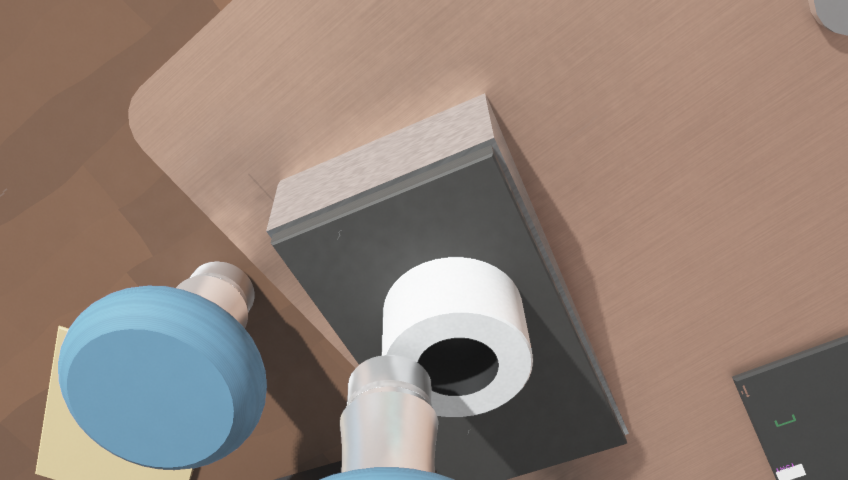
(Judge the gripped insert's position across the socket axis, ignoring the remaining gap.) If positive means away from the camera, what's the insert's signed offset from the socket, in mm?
+0.9 mm
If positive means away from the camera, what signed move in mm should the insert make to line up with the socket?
-0.9 mm
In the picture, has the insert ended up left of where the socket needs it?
Yes
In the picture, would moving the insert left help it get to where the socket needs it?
No
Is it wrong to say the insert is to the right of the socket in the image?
Yes
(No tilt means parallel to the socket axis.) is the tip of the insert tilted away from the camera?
no
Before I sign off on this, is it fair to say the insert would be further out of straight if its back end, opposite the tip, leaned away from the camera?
Yes
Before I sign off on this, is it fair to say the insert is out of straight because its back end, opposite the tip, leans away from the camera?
Yes
